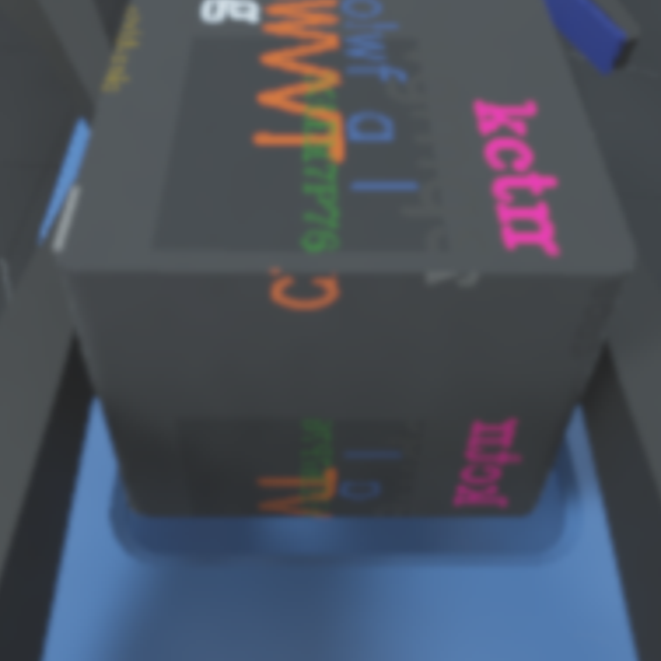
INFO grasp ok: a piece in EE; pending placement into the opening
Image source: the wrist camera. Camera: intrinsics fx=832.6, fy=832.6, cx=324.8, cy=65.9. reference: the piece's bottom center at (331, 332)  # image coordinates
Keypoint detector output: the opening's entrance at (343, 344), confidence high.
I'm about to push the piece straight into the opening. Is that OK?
Yes. It's lined up and straight, so guide it straight in.
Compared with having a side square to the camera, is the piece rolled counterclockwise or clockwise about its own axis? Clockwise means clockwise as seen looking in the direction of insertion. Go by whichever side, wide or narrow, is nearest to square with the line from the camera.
counterclockwise
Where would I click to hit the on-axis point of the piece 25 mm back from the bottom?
(335, 228)
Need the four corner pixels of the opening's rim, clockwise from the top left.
(177, 199), (501, 201), (579, 549), (115, 549)
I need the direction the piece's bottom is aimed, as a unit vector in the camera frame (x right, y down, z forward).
[-0.02, 0.78, 0.63]
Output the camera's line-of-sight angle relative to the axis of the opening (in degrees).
33
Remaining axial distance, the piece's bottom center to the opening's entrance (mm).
5 mm
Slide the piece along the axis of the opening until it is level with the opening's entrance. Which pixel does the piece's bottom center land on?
(331, 348)
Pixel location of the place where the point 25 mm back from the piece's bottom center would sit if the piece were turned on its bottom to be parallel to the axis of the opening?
(334, 228)
